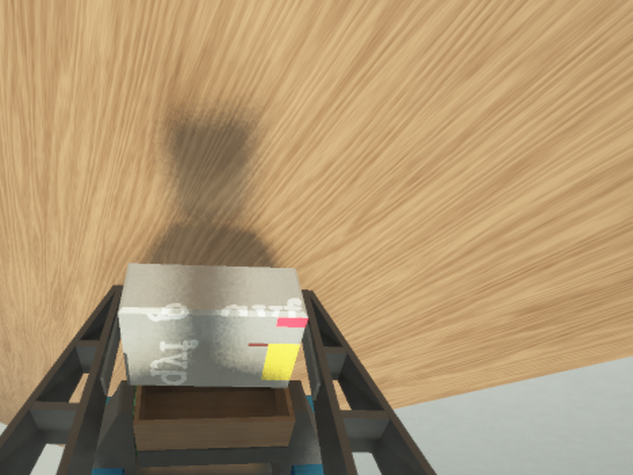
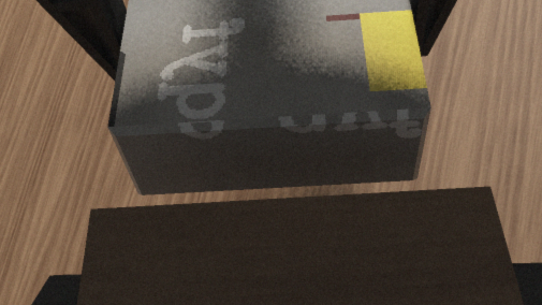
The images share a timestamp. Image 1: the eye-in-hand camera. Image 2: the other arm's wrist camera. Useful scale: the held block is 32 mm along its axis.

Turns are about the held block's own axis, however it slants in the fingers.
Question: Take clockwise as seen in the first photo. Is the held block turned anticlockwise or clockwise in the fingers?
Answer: anticlockwise
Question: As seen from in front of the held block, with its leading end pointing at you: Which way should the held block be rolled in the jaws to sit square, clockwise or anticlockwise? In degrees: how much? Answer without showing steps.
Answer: anticlockwise, 2°
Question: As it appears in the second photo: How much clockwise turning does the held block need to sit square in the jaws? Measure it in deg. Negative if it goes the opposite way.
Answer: -2
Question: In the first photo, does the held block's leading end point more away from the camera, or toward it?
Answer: away
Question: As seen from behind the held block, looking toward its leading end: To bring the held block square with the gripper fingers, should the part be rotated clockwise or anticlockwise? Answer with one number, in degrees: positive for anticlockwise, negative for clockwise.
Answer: -2
